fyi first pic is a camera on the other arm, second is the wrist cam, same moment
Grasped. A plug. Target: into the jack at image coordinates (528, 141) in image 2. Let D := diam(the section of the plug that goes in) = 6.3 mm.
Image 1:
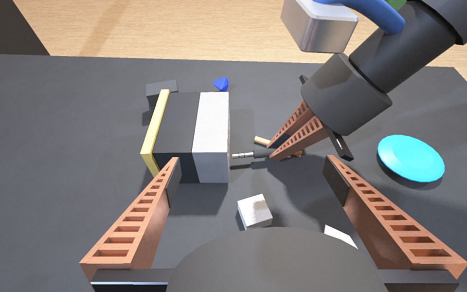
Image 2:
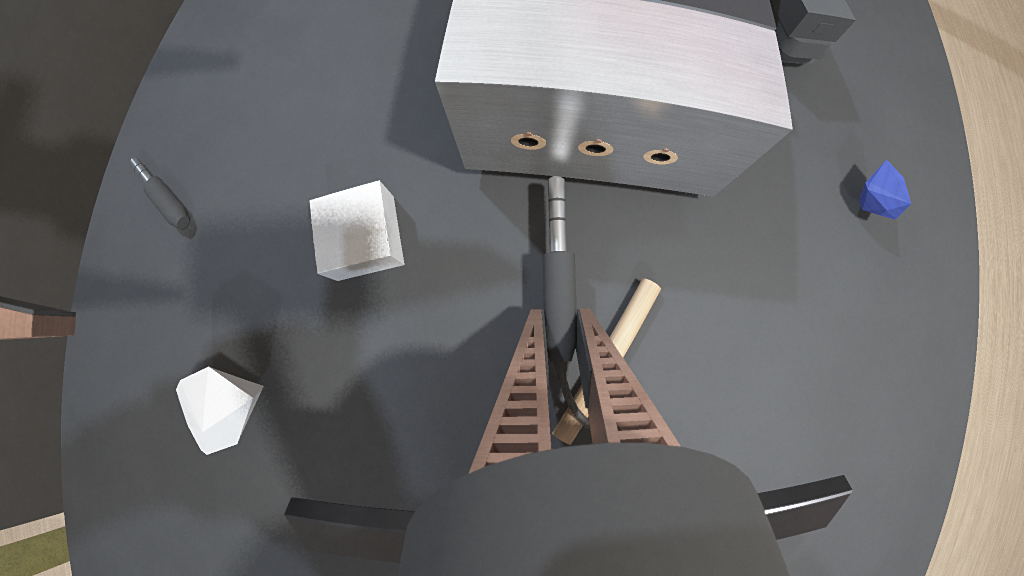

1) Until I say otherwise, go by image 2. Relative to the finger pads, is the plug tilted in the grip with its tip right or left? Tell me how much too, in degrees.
0 degrees

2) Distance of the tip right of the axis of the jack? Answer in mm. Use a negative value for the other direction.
11

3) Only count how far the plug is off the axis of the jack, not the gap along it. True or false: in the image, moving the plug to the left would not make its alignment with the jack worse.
True

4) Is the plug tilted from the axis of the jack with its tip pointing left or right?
Left

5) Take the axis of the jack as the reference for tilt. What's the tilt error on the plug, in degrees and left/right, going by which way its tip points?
6° left

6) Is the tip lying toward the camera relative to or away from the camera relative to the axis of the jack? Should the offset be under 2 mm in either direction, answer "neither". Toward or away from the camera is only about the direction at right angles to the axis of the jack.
Away

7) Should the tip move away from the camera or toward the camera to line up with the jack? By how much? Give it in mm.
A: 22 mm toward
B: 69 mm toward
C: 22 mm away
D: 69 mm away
A

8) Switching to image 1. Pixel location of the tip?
(231, 156)

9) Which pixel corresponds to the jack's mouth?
(228, 153)

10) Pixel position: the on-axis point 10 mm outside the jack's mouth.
(236, 152)

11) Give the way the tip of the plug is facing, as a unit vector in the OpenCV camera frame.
[-0.99, 0.10, -0.03]

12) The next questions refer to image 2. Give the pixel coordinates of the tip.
(555, 178)

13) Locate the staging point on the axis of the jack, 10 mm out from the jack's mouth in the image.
(525, 168)

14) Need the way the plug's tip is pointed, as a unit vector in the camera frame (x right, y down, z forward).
[-0.01, -0.99, 0.12]

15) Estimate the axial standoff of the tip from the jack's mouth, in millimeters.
4 mm

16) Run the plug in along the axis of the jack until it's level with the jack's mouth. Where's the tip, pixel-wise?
(556, 169)

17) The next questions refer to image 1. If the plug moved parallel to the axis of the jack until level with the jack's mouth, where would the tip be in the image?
(229, 156)
